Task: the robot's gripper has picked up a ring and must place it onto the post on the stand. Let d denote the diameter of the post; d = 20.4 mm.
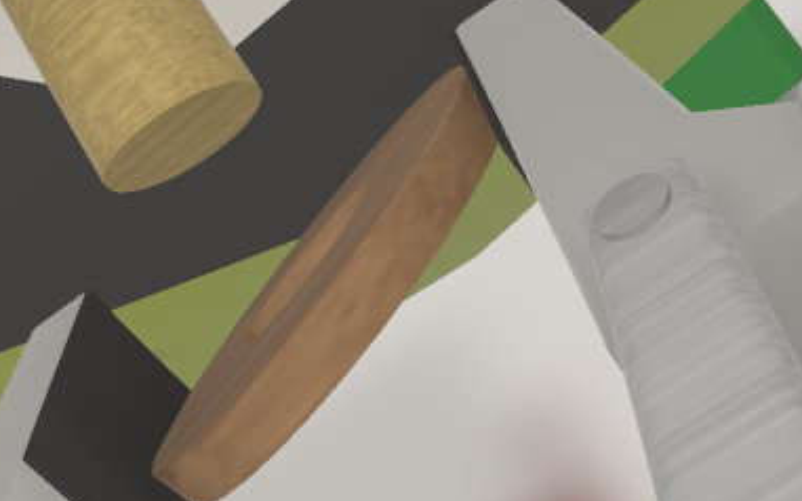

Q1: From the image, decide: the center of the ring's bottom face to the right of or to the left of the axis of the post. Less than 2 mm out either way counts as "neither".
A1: right
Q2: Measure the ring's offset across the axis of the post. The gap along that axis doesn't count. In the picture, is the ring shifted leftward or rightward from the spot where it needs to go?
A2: It's shifted rightward.
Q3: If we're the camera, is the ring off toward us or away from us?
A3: toward us
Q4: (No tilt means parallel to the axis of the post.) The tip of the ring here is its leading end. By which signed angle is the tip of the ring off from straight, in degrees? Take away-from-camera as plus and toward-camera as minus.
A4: -15°
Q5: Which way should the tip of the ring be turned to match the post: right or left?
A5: Right
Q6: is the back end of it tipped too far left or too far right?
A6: right
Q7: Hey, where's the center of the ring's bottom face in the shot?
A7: (303, 266)
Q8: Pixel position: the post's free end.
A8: (184, 138)
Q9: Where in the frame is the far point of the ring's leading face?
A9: (278, 266)
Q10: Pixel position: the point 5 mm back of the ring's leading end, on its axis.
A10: (340, 294)
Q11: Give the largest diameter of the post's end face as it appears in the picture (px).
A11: 182 px
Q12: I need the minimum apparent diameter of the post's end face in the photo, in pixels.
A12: 63 px
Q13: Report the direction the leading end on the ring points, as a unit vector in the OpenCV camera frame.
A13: [-0.79, -0.61, -0.06]
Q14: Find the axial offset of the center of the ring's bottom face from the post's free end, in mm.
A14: 19.5 mm
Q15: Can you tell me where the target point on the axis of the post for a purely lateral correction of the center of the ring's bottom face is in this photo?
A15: (276, 285)
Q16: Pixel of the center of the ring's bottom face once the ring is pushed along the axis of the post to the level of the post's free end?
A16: (208, 119)
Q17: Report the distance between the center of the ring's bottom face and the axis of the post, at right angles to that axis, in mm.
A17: 3.6 mm
